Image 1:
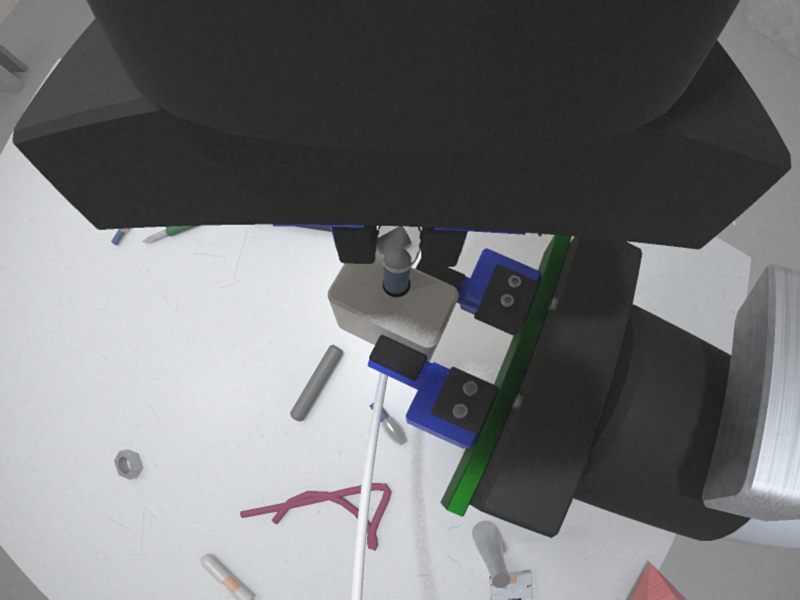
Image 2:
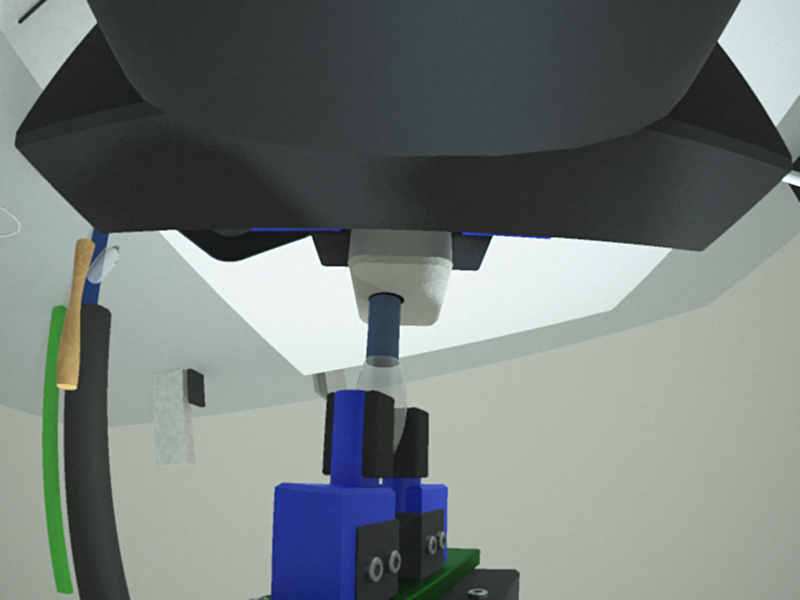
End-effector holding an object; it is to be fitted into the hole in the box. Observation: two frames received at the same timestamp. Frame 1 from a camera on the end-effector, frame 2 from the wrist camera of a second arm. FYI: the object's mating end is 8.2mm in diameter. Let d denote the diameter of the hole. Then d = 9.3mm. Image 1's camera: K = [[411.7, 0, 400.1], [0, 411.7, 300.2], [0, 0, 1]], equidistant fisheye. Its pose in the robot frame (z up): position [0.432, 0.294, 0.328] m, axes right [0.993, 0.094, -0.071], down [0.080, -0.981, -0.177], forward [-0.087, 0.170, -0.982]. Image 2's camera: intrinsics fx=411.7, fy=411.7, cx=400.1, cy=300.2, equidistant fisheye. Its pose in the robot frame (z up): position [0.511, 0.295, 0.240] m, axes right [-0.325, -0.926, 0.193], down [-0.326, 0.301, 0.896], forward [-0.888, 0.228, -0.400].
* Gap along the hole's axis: 0.2 mm
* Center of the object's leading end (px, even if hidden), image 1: (395, 282)
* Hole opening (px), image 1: (396, 284)

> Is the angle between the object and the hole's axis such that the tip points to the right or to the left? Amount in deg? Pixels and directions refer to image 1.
Left, 0.6°
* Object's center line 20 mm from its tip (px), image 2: (381, 376)
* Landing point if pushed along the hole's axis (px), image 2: (385, 300)
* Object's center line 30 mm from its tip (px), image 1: (399, 236)
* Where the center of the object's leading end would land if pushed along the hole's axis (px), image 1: (395, 282)

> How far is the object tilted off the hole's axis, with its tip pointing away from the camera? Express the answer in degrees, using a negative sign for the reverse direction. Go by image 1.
0.0
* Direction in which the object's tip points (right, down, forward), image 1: [-0.04, 0.37, 0.93]
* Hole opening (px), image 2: (386, 299)
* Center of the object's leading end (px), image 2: (385, 301)
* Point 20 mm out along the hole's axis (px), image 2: (383, 375)

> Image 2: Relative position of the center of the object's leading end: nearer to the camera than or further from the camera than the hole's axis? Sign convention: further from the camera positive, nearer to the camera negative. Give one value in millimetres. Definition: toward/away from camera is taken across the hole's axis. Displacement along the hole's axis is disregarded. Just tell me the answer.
0.4
